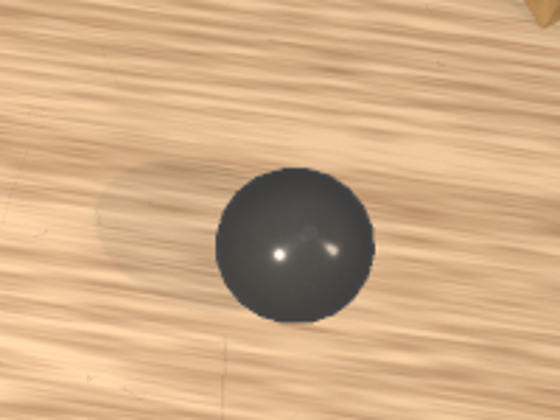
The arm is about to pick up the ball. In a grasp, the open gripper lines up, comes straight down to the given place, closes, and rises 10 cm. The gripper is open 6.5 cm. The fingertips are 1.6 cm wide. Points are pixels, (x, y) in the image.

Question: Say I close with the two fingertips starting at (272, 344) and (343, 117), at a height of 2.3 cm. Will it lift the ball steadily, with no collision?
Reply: Yes.
